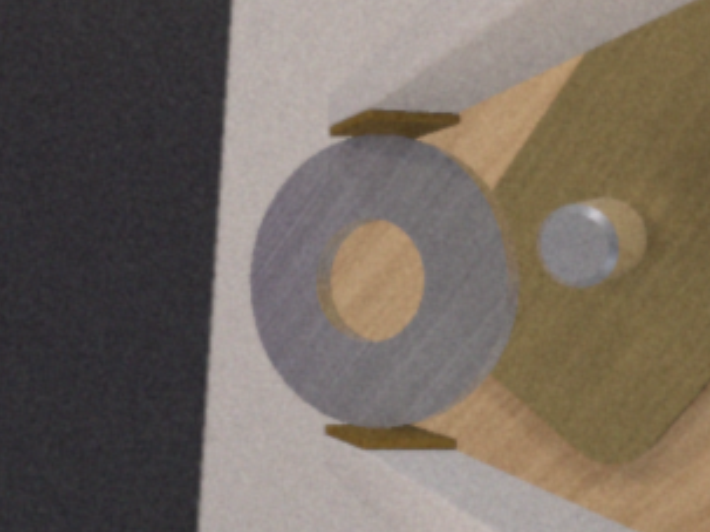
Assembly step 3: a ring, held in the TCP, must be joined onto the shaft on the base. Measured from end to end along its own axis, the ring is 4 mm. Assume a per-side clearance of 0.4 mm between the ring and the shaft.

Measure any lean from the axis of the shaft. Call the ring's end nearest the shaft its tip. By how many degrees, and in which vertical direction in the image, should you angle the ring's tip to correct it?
8° up
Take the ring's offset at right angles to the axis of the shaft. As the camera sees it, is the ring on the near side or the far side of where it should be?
the near side
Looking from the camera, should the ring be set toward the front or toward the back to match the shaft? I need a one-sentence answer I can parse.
It should be set toward the back.
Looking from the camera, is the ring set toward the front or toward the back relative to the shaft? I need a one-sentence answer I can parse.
It is set toward the front.
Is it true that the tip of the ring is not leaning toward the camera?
Yes
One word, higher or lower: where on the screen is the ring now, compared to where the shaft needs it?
higher
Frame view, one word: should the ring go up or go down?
down
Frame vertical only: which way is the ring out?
Toward the top
